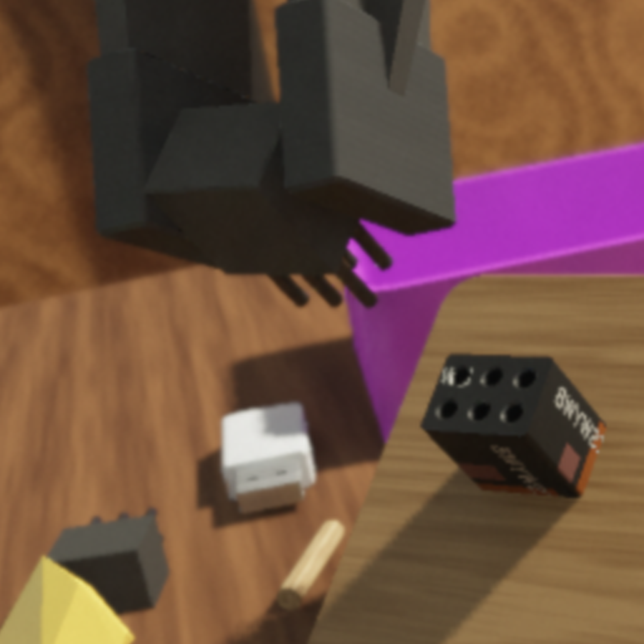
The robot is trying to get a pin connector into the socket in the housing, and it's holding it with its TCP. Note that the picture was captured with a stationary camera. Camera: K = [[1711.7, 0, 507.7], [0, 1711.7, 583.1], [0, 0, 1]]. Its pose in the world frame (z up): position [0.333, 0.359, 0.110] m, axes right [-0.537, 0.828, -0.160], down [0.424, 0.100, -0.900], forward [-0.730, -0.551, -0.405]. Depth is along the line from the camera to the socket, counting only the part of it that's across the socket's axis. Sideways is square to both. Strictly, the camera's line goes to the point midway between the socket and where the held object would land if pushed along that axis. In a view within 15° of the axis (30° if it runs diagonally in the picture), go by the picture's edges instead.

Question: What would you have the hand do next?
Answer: Shift the pin connector 3.6 mm right. Then guide it straight in.
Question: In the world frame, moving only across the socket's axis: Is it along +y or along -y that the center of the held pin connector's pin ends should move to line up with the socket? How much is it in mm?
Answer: 2.4 mm +y
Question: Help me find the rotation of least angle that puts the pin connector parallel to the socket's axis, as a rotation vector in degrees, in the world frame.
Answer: [0, 0, 0]
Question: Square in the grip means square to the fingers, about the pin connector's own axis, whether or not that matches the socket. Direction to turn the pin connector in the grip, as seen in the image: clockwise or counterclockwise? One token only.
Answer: counterclockwise
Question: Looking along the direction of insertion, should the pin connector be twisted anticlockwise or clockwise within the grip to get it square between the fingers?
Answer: anticlockwise
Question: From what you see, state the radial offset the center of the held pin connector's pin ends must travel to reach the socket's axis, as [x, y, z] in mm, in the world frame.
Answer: [-2.1, 2.4, 1.7]
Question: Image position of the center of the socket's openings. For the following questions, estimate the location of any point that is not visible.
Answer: (485, 393)
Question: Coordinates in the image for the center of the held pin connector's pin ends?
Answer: (344, 282)
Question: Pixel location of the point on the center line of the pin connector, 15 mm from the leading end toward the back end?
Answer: (270, 203)
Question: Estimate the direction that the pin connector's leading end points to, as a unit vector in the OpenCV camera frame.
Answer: [0.46, 0.44, 0.77]
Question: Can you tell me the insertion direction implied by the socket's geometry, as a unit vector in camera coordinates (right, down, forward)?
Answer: [0.46, 0.44, 0.77]
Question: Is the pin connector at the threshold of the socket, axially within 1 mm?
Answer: no
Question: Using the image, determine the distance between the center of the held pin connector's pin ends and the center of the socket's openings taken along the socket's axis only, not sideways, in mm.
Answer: 28.7
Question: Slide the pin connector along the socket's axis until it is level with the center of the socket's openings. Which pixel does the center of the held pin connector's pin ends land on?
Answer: (463, 411)
